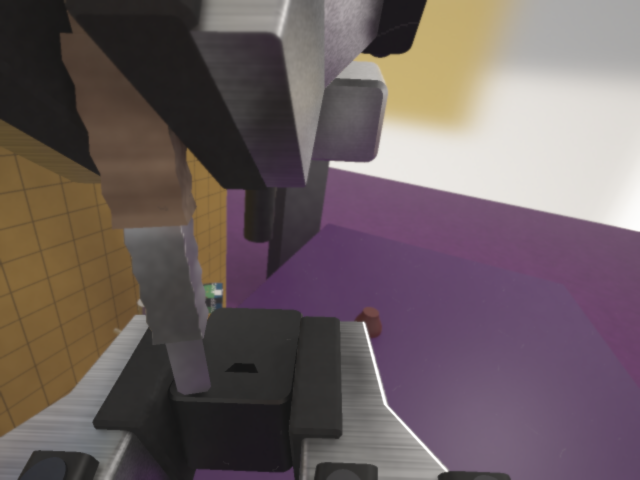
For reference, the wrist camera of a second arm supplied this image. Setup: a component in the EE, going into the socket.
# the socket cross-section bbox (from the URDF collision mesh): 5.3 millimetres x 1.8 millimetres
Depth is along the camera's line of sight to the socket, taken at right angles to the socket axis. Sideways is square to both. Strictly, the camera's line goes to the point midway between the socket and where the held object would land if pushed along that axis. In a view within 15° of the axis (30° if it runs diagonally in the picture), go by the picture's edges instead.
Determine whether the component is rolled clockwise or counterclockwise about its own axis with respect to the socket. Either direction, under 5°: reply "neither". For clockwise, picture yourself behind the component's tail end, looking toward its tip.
Counterclockwise
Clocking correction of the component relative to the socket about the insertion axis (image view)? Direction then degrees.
CW 13 deg
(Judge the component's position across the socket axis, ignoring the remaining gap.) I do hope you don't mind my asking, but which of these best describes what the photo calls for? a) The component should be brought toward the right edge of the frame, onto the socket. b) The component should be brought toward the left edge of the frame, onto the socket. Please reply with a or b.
a
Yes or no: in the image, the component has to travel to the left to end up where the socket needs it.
No
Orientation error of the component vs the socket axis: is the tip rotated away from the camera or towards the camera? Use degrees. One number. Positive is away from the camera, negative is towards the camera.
1
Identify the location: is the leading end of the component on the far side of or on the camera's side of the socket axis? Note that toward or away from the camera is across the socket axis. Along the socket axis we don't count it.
Camera's side
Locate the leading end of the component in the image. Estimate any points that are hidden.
(196, 390)
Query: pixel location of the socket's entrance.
(242, 367)
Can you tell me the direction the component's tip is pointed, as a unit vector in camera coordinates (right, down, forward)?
[-0.02, 0.90, 0.43]
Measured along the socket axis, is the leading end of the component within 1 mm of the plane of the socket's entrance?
Yes
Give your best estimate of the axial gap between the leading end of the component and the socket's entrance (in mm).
0.4 mm
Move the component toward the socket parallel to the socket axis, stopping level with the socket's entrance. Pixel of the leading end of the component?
(196, 392)
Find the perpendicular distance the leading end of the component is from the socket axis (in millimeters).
7.1 mm
